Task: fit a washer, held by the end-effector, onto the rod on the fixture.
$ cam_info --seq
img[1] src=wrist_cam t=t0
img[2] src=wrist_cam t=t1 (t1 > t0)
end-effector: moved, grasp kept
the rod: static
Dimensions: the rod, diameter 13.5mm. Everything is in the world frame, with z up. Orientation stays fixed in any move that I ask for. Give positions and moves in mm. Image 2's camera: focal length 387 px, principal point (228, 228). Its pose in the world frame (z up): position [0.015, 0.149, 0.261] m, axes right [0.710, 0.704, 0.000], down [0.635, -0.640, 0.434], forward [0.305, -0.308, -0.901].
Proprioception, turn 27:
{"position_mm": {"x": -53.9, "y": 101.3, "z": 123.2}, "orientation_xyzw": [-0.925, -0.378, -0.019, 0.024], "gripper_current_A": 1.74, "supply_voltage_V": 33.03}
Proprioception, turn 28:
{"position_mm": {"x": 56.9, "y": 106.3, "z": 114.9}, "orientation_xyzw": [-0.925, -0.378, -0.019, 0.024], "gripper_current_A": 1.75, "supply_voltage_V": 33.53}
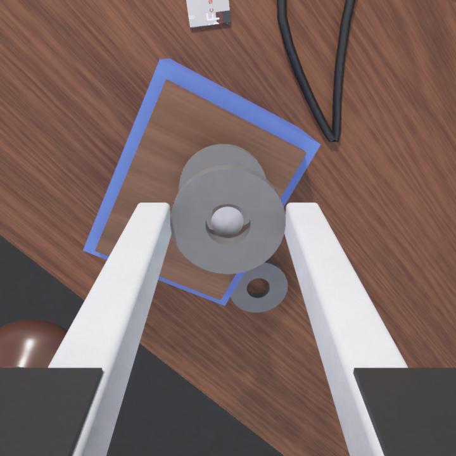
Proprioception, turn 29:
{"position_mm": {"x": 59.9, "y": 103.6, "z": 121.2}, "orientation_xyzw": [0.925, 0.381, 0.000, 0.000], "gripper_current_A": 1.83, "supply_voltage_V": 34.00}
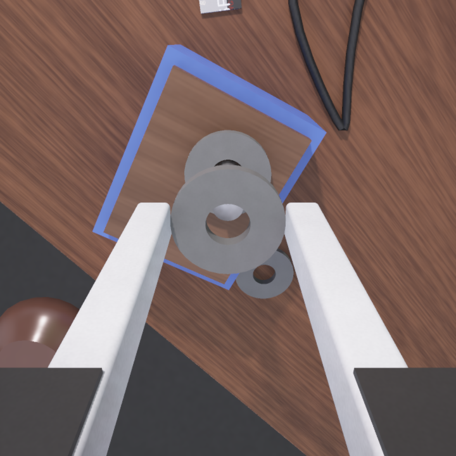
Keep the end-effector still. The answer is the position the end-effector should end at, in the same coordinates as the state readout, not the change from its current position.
{"x": 59.9, "y": 103.6, "z": 121.2}

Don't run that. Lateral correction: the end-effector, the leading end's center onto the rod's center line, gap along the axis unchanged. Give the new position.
{"x": 58.7, "y": 104.7, "z": 121.2}

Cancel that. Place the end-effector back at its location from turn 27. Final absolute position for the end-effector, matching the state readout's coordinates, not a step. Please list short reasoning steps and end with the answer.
Now at {"x": 59.9, "y": 103.6, "z": 121.2}
Move by {"x": -113.8, "y": -2.3, "z": 2.0}
x: 59.9 - 113.8 = -53.9
y: 103.6 - 2.3 = 101.3
z: 121.2 + 2.0 = 123.2
Answer: {"x": -53.9, "y": 101.3, "z": 123.2}
